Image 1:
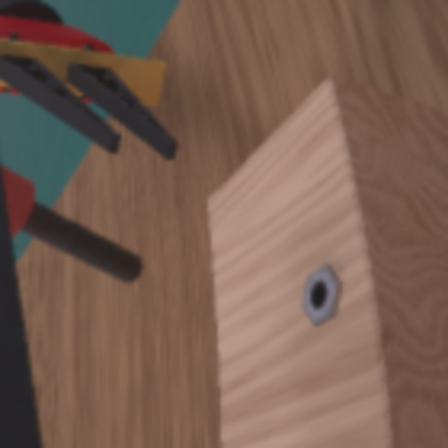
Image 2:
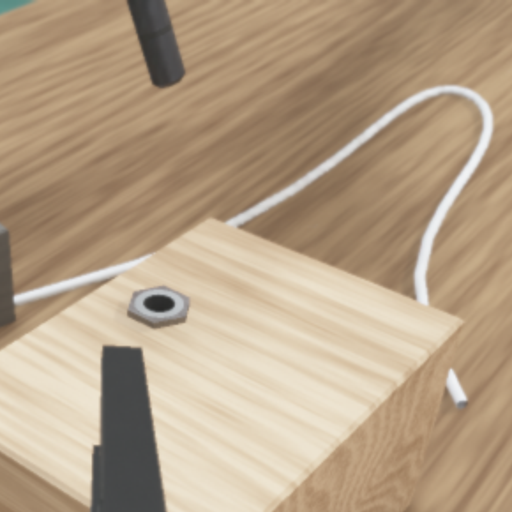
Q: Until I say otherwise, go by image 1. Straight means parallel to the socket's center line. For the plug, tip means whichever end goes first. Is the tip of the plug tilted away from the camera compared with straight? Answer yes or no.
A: yes
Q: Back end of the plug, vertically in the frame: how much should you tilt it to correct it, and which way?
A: 15°, down
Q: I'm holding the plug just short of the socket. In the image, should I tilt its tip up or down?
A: Up
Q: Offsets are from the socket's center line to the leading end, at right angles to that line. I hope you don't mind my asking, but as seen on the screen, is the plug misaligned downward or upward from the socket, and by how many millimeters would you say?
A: Downward, 1 mm
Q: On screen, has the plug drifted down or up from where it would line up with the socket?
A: Down
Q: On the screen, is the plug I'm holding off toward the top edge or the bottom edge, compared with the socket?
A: bottom
